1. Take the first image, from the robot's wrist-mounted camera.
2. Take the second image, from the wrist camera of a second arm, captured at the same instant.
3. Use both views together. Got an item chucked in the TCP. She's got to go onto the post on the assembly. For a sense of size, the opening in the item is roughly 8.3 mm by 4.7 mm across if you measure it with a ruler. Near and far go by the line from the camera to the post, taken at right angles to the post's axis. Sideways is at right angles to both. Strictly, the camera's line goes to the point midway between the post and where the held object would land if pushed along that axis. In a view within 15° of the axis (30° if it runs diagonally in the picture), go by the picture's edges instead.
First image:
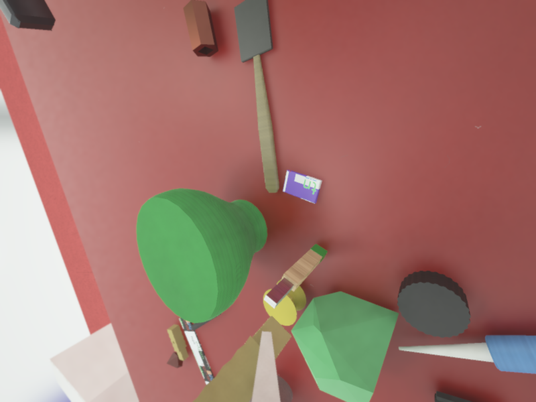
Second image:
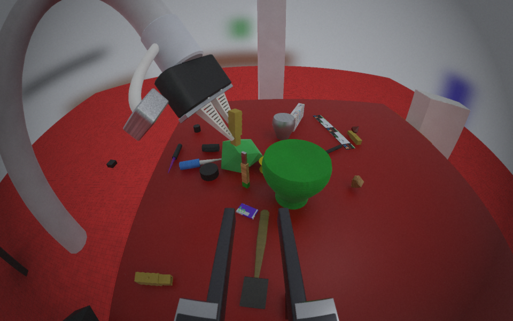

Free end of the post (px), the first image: (270, 301)
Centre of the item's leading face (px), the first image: (278, 329)
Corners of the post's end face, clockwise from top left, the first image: (265, 294), (276, 303), (274, 308), (263, 299)
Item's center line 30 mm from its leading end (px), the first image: (236, 382)
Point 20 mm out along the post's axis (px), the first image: (247, 324)
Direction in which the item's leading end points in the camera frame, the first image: [0.59, -0.29, 0.75]
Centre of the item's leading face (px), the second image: (235, 143)
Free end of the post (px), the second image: (243, 152)
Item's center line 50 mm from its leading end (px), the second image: (235, 112)
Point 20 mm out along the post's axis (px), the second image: (243, 141)
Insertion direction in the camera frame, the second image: [0.01, 0.78, 0.63]
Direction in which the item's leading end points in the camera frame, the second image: [-0.04, 0.81, 0.58]
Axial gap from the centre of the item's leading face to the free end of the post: 12 mm
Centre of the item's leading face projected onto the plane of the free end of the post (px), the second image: (236, 150)
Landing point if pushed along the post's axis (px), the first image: (290, 314)
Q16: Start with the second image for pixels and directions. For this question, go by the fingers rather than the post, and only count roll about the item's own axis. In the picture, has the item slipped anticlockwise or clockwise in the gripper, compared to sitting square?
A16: clockwise
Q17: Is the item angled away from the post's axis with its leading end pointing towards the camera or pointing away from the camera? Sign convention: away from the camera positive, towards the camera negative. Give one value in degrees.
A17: -3
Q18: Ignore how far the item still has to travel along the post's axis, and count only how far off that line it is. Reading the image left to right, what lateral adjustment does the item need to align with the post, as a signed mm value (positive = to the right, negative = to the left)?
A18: +12 mm
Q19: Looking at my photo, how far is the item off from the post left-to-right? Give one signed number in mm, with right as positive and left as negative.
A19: -12 mm
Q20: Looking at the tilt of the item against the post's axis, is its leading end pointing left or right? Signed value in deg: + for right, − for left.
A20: -3
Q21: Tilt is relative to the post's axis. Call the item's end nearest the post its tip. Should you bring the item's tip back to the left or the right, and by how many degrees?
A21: The right, 3°
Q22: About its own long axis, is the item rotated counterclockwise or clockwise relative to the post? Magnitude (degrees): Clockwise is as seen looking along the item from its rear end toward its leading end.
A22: Clockwise, 8°
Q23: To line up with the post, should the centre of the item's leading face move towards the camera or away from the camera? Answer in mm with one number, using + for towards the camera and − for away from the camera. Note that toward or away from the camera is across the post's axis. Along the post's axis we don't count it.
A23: 7
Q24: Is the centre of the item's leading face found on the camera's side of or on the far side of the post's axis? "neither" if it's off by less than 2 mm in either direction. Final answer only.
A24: Far side
